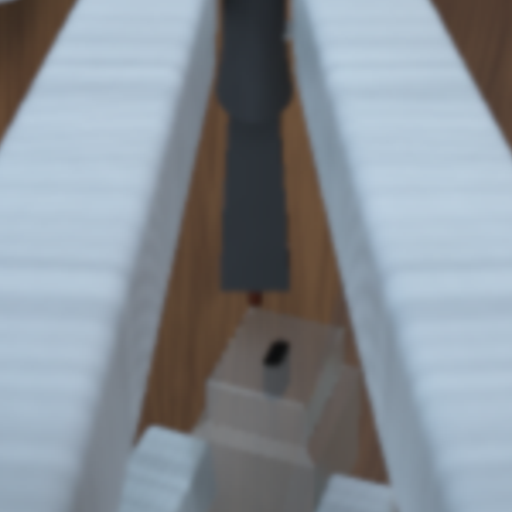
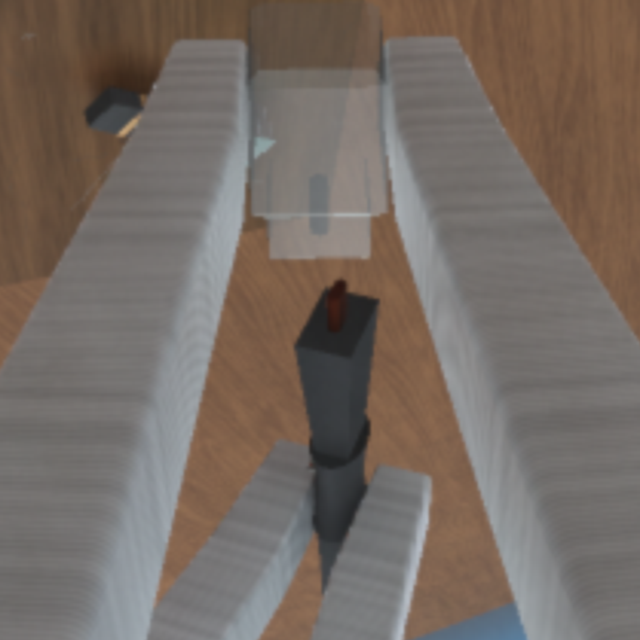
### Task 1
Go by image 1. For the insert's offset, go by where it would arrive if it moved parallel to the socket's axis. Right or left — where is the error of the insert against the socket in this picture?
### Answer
Left

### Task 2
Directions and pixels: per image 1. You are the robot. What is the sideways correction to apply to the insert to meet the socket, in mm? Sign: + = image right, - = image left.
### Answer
+2.1 mm

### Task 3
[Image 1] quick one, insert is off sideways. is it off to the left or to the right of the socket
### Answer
to the left
